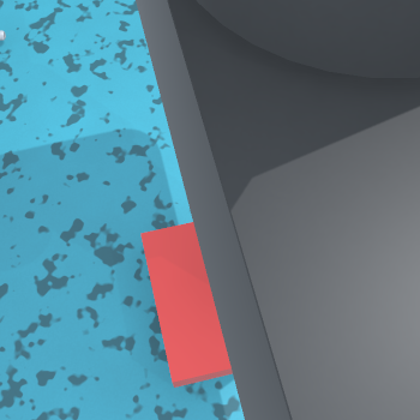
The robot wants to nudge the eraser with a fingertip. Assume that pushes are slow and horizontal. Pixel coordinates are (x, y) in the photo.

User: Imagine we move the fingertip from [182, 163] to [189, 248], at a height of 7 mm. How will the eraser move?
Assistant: It slides along with almost no turn.
